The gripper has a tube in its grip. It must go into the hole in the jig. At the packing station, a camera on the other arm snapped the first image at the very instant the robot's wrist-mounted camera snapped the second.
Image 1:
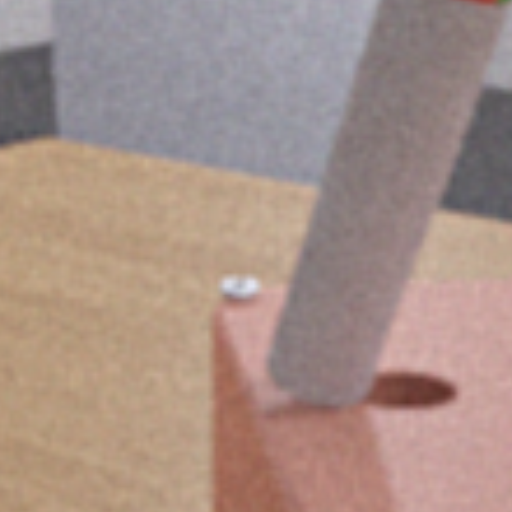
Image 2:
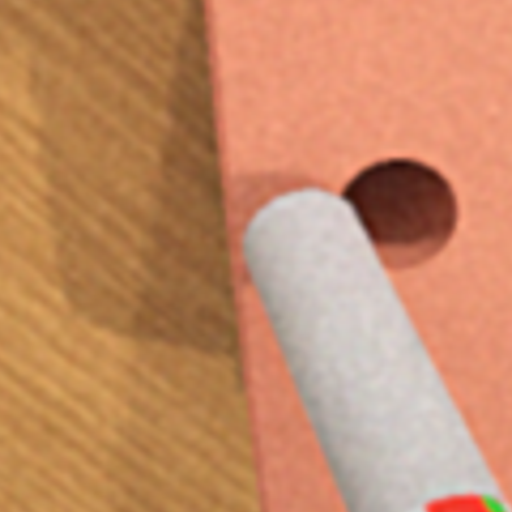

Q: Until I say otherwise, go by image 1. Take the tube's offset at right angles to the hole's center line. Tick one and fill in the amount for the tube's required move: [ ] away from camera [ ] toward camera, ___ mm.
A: Away from camera, 3.6 mm

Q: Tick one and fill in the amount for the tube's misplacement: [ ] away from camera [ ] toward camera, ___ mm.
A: Toward camera, 3.6 mm

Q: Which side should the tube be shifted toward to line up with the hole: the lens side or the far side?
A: the far side

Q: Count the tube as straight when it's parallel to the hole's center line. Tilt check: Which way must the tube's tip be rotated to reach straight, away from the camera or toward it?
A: The tip must be rotated 10° toward the camera.

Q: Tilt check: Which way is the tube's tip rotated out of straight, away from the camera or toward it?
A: The tip is rotated 10° away from the camera.

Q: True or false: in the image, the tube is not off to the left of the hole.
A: False

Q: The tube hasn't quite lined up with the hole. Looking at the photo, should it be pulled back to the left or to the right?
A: It should be pulled back to the right.

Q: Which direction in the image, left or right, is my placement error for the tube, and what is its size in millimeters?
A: Left, 12.6 mm

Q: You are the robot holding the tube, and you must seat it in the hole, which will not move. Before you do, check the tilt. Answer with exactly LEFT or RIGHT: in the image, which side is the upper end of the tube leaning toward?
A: RIGHT

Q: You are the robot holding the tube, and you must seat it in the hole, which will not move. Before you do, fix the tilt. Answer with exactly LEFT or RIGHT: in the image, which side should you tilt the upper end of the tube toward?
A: LEFT

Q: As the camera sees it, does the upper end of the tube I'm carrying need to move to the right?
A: No
